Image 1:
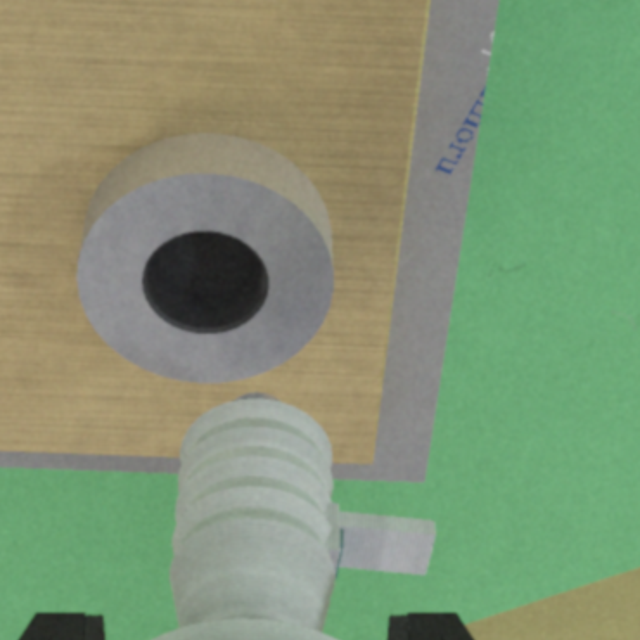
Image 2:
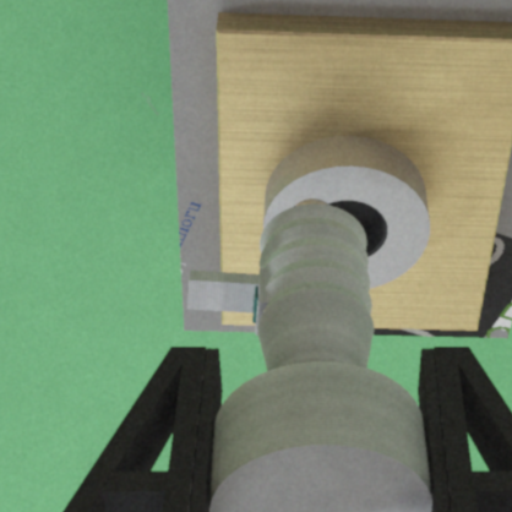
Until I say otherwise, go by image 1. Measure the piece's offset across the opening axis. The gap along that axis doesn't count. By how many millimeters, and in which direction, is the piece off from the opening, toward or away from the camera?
9.2 mm away from the camera
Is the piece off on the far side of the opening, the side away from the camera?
Yes
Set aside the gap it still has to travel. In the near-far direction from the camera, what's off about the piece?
It's too far from the camera.
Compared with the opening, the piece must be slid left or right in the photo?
Left
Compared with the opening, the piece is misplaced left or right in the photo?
Right
